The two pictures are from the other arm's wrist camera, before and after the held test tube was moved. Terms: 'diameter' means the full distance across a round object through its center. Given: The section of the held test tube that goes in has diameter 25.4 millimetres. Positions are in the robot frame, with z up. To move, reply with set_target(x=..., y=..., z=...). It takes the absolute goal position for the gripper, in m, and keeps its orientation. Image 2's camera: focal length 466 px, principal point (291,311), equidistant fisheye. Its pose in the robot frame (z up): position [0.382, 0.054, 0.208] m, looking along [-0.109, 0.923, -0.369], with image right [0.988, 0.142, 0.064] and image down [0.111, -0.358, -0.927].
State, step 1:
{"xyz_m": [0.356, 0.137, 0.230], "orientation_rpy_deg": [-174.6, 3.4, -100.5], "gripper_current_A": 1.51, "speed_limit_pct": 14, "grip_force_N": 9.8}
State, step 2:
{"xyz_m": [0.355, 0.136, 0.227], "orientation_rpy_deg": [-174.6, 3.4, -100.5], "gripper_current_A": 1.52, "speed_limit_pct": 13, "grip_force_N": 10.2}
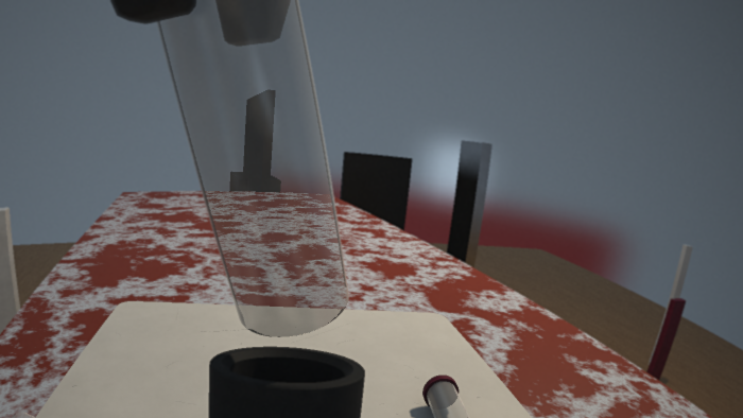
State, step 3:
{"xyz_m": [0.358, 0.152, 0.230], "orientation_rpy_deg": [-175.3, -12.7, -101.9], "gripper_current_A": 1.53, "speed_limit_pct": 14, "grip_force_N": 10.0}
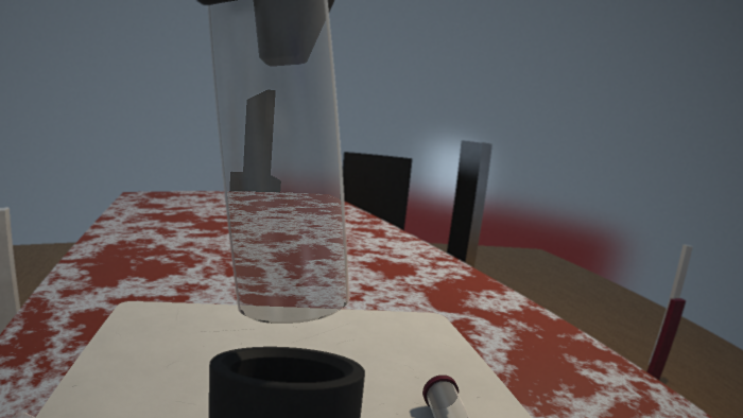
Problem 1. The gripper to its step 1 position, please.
set_target(x=0.356, y=0.137, z=0.230)
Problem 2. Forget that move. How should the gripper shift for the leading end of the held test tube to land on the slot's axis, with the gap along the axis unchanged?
set_target(x=0.358, y=0.149, z=0.231)
